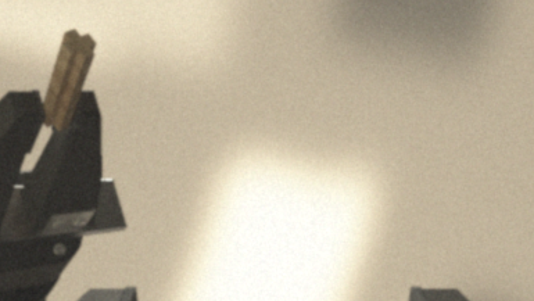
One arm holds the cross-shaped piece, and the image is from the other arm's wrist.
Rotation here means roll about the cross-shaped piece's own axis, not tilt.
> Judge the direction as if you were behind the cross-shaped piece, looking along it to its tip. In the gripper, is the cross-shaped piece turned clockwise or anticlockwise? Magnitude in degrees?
clockwise, 22 degrees

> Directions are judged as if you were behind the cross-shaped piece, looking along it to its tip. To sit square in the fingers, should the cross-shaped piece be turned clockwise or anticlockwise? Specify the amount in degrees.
anticlockwise, 22 degrees

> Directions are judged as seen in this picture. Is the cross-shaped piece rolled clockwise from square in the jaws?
no

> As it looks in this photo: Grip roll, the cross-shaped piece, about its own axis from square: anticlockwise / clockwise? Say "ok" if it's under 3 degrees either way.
anticlockwise
